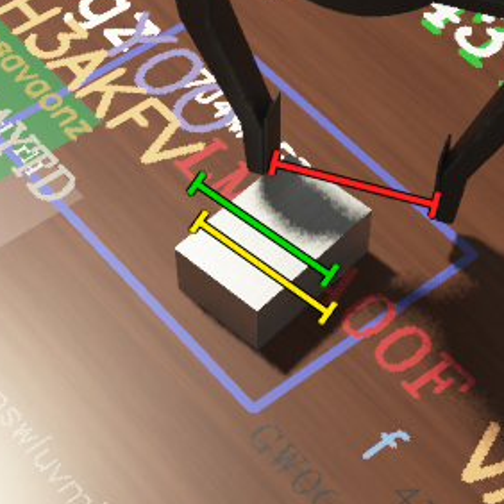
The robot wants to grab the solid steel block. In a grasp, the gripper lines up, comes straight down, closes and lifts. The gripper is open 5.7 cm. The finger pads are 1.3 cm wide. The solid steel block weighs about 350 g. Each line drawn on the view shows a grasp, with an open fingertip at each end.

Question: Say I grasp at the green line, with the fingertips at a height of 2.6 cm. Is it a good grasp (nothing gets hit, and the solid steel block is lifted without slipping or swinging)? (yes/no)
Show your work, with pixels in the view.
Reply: Open fingertips: [196, 183] and [329, 275]
Way in: clear.
Between the pads: nothing. They close 0.4 cm short of it.
Answer: no
